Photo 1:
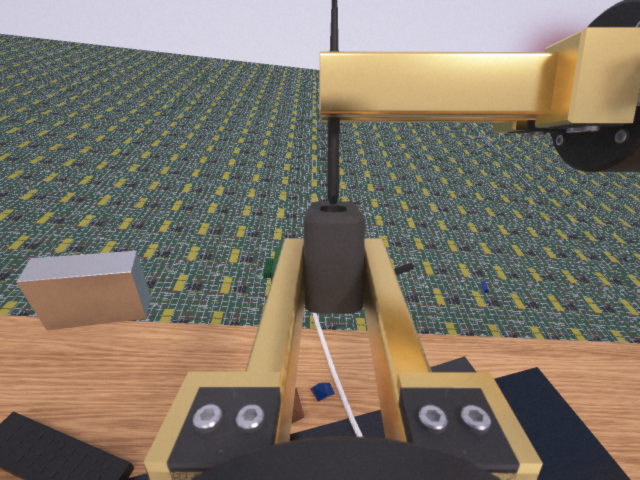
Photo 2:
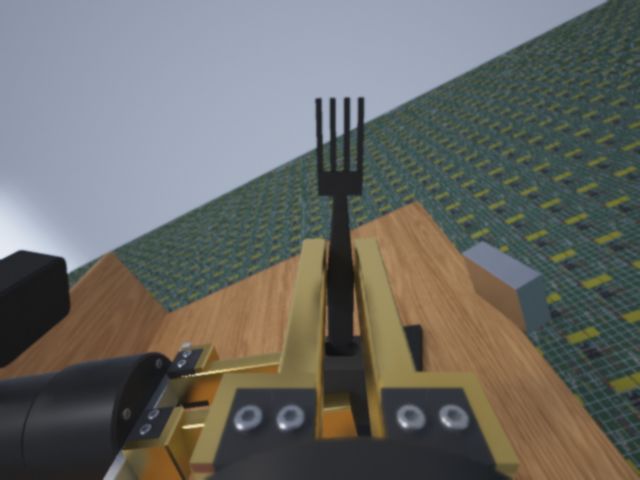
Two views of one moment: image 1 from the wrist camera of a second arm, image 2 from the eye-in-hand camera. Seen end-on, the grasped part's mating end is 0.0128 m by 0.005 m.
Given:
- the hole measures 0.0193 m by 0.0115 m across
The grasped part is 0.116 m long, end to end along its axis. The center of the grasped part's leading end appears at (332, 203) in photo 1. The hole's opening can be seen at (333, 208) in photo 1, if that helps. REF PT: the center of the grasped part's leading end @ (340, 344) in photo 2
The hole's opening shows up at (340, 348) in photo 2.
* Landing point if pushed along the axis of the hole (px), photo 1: (332, 208)
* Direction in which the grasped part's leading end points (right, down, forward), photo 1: [0.00, 0.97, 0.23]
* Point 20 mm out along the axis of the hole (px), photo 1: (333, 161)
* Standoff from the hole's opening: 2.4 mm
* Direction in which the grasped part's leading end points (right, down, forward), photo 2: [0.02, 0.92, 0.38]
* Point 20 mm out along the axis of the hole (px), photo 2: (340, 315)
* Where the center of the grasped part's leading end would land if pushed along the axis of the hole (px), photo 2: (340, 348)
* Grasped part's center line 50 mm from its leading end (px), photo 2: (340, 255)
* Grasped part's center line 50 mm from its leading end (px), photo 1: (333, 79)

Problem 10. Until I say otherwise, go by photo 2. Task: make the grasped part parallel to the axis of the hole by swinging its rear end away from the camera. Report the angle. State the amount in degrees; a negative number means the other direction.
0

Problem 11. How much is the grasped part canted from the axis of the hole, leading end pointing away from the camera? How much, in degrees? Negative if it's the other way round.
0

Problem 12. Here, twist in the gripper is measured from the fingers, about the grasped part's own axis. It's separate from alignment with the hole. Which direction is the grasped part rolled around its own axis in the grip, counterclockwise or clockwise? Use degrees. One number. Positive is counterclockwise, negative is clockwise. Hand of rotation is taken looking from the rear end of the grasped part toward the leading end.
0
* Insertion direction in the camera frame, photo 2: [0.02, 0.92, 0.38]
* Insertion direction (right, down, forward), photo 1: [0.00, 0.97, 0.23]
